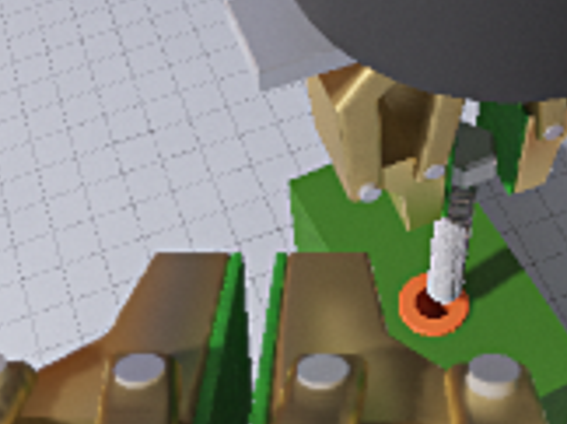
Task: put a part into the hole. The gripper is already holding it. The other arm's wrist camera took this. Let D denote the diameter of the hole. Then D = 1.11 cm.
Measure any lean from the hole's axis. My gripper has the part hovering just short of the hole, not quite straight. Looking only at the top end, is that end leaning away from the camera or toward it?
Away from the camera.

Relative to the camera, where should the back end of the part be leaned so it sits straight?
Toward the camera

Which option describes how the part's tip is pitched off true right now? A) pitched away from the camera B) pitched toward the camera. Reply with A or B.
B

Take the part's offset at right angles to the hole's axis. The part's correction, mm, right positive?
-2.6 mm

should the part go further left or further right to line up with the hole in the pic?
further left

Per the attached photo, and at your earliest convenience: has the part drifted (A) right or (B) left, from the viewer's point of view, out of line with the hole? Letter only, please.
A
